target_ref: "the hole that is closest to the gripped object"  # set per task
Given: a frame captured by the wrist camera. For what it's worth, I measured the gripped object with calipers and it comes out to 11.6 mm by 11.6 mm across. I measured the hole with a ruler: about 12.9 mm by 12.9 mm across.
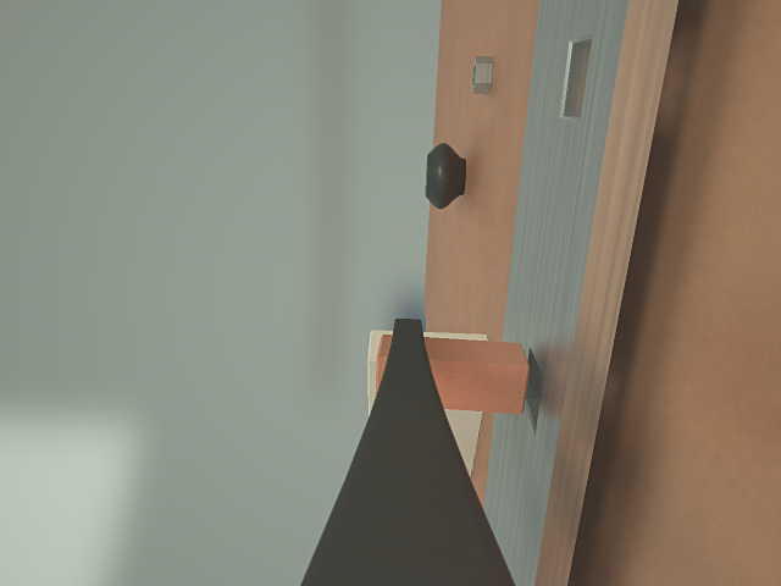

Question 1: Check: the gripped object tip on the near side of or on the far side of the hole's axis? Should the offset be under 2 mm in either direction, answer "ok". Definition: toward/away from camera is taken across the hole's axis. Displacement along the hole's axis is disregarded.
ok

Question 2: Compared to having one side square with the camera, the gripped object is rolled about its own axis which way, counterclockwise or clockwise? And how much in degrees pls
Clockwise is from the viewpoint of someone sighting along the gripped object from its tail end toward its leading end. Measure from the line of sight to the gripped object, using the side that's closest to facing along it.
Clockwise, 27.3°

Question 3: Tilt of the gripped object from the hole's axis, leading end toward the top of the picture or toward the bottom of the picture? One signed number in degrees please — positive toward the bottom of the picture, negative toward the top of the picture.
1.6

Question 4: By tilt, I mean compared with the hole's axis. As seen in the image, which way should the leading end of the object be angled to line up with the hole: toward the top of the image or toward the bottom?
top
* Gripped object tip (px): (523, 377)
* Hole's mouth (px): (532, 388)
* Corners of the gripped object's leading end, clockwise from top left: (522, 346), (530, 367), (524, 411), (516, 387)
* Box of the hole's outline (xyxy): [523, 349, 542, 430]
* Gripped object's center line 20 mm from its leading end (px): (432, 371)
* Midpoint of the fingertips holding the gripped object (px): (406, 354)
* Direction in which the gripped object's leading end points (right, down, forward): [1.00, 0.06, -0.05]
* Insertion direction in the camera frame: [1.00, 0.04, -0.02]
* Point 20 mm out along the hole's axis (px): (441, 385)
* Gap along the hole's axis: 1.9 mm
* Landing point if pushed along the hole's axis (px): (531, 378)
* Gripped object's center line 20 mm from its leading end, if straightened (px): (432, 374)
